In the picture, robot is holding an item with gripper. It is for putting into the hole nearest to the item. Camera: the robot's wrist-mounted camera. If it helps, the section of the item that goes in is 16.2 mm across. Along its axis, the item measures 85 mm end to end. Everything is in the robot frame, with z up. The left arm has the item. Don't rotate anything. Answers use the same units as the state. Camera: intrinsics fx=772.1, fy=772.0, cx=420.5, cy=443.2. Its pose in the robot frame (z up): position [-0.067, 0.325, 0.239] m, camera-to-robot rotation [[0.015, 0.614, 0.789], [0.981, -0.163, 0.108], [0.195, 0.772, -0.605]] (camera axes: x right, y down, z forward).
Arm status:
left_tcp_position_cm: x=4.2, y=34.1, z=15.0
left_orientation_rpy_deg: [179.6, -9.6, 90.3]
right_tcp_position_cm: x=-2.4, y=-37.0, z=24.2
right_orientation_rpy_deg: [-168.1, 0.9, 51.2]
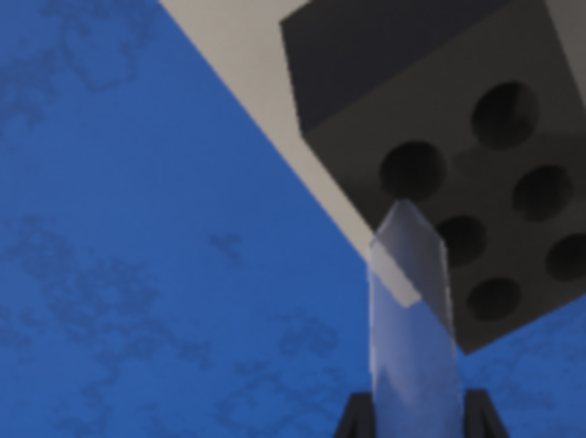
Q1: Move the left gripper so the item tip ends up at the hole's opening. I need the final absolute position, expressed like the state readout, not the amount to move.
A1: x=4.5, y=34.6, z=13.3
